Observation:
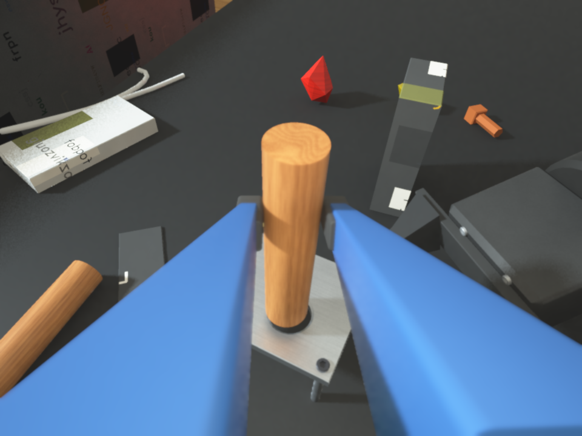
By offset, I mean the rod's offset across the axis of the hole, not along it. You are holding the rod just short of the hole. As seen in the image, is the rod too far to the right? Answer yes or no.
No

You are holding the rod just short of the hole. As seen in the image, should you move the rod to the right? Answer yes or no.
Yes

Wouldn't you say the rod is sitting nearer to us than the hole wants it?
Yes

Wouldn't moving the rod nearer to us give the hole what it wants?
No
